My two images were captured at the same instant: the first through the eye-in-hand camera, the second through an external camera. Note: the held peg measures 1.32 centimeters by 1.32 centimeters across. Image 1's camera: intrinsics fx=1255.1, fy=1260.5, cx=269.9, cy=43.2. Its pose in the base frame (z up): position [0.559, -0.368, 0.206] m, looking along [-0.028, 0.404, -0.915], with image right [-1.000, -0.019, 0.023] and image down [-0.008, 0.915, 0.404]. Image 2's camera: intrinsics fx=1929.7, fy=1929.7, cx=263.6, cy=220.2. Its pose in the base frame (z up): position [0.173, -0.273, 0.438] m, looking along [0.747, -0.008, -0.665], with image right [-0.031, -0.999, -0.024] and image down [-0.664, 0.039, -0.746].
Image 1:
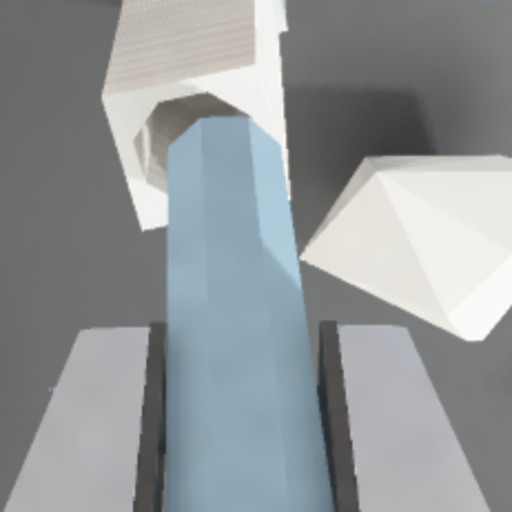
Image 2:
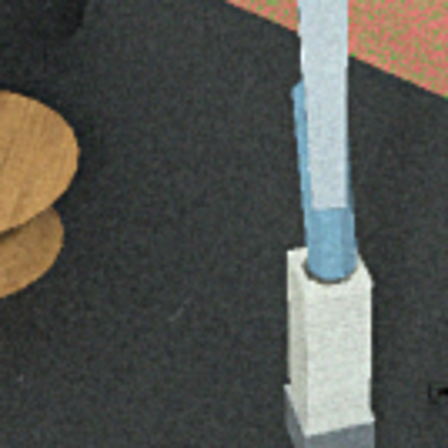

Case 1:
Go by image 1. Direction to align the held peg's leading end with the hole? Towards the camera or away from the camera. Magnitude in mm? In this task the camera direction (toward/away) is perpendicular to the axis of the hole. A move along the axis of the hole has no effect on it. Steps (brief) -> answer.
Image 1: leading end at [224, 165], hole at [197, 149]
Image 2: leading end at [332, 261], hole at [329, 266]
Let g be the gap along the axis, d the offset away from image 1's camera, and s the offset to the right in image 1
s ≈ 3.3 mm
In image 1 it looks 1.7 mm out along the axis: 0.48 g + 0.88 d - 0.02 s = 1.7
In image 2 it looks 1.4 mm out along the axis: 0.73 g - 0.01 d - 0.68 s = 1.4
Solving: g = 5.0 mm, d = -0.7 mm
Answer: Away, 0.7 mm

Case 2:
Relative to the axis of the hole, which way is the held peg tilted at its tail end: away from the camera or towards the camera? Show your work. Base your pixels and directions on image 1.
If it were straight, the held peg would be seen about 29° from end-on
It's seen about 33° from end-on
Its tail end leans 33 - 29 = 4° away from the camera, so its leading end points towards the camera
Answer: Away

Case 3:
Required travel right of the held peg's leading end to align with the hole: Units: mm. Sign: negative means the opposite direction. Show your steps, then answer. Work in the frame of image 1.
Leading end at [224, 165], hole at [197, 149]
Gap along the axis ≈ 5.0 mm
Pushed straight in, it lands at [225, 145]
Its miss has a component of 27.1 px right
Scale that way ≈ 8.27 px/mm
Offset = 27.1 / 8.27 = 3.3 mm
Answer: -3.3

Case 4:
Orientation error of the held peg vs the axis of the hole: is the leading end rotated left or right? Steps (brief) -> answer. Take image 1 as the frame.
Leading end at [224, 165]
50 mm back along its center line: [247, 497]
If it were straight, that would be at [218, 471]
The difference has a component of 30.5 px right
At about 12.27 px/mm, that's 30.5 / 12.27 = 2.5 mm
Its tail end leans asin(2.5 / 50) = 3° that way, so its leading end points left
Answer: Left
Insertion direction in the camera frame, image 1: [-0.02, -0.40, 0.91]
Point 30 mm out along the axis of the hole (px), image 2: [329, 184]
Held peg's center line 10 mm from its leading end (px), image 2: [330, 235]
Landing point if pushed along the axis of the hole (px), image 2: [332, 274]
